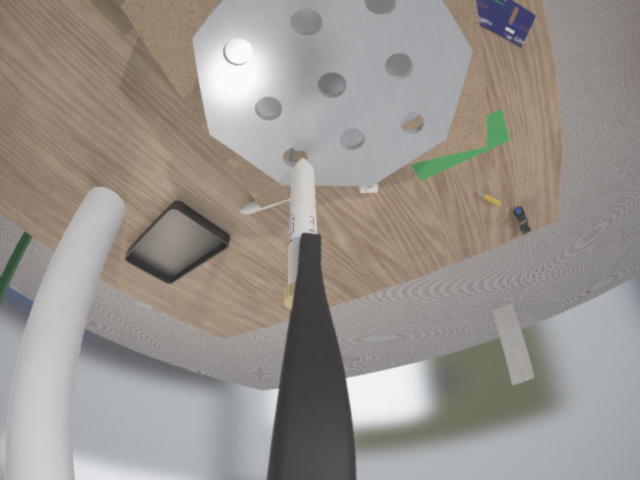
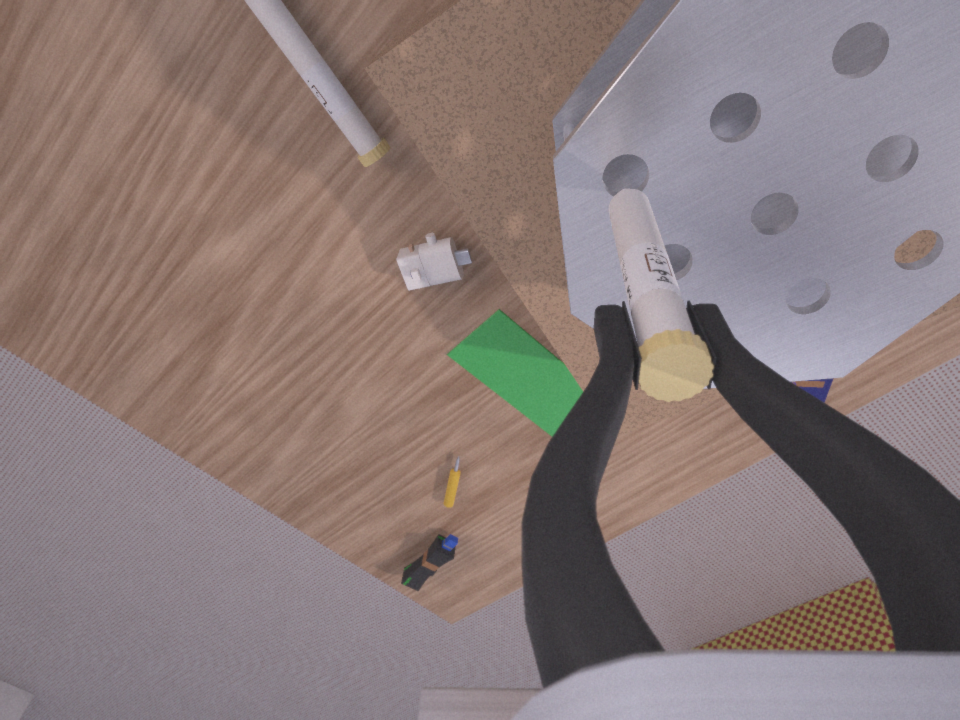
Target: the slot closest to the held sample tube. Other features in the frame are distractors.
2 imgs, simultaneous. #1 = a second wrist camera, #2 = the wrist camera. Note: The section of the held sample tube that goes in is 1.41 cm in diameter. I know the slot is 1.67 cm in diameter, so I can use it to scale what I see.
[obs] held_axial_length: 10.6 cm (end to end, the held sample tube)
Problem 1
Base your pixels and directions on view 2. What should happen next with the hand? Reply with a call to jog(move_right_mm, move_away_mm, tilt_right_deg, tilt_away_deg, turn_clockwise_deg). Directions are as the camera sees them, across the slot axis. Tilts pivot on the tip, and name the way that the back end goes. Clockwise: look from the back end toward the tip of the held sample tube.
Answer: jog(1.6, -5.1, -1, -1, 0)
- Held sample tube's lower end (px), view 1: (302, 160)
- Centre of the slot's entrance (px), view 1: (295, 157)
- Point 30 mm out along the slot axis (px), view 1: (293, 186)
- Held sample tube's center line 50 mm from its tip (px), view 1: (302, 211)
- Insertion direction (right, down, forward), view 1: [-0.04, -0.79, 0.61]
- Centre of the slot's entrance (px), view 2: (625, 176)
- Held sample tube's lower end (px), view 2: (624, 193)
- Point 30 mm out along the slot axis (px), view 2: (634, 211)
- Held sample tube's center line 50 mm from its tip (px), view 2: (643, 259)
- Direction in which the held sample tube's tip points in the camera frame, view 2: [0.06, -0.60, 0.79]
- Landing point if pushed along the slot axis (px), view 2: (624, 191)
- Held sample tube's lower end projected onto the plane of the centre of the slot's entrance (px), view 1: (303, 158)
